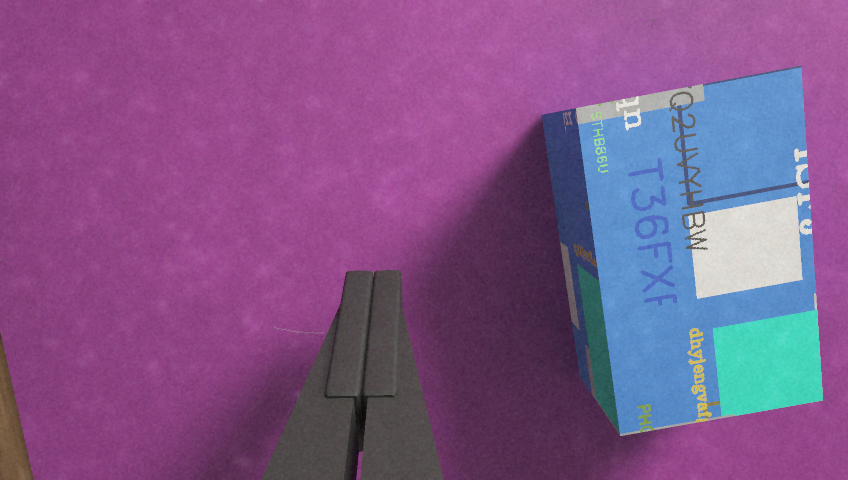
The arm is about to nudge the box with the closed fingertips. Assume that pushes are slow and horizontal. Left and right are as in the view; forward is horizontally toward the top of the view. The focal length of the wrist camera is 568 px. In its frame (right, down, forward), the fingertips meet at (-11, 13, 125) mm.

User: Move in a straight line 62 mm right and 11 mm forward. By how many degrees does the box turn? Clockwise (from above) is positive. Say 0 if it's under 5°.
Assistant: 0

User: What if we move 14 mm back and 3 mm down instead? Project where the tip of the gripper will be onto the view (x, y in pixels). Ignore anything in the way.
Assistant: (376, 351)

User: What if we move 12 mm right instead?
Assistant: (431, 296)
